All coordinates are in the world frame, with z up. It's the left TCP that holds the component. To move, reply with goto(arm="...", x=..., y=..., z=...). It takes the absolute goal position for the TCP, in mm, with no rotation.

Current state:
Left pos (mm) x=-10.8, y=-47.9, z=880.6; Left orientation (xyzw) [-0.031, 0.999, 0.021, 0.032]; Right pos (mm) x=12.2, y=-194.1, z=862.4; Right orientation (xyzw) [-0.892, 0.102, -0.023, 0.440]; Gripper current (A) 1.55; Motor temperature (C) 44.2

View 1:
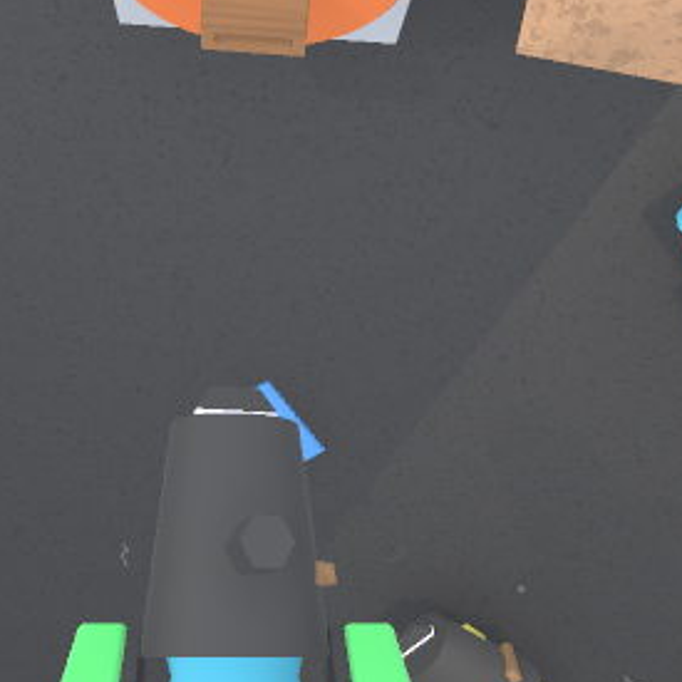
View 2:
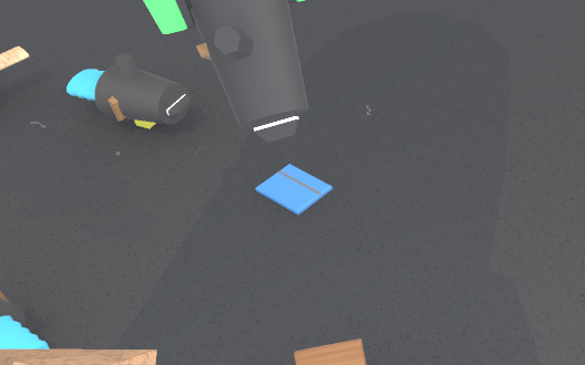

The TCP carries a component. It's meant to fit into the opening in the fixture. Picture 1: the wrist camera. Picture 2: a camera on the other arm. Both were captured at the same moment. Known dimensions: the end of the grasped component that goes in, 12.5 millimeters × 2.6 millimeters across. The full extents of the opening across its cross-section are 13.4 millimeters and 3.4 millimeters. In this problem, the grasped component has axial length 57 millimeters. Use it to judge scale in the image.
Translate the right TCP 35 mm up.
goto(arm="right", x=12.2, y=-194.1, z=897.4)
